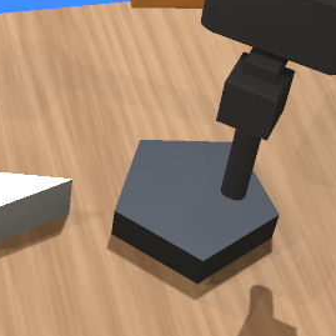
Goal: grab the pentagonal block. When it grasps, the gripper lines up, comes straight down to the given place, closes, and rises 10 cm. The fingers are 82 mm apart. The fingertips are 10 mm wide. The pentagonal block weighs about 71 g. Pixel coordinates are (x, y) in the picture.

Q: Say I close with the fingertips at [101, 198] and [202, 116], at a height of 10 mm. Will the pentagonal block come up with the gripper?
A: No
